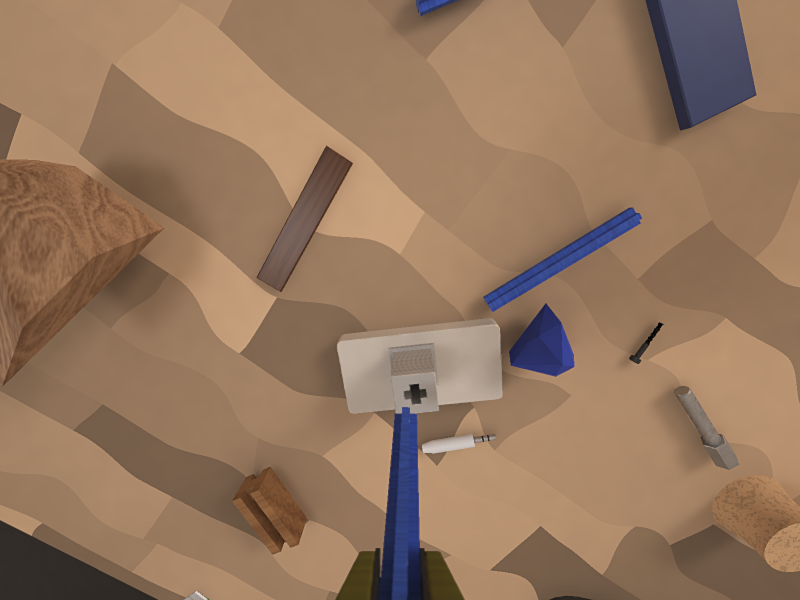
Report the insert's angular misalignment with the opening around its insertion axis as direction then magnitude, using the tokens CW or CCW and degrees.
CW 7.0
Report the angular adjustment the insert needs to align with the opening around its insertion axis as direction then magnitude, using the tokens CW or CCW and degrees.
CCW 7.0
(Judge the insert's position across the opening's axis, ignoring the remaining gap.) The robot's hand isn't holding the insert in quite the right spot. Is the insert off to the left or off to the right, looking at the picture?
It's off to the left.
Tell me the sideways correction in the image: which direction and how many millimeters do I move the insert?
Right, 4.5 mm
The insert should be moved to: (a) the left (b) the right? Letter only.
b
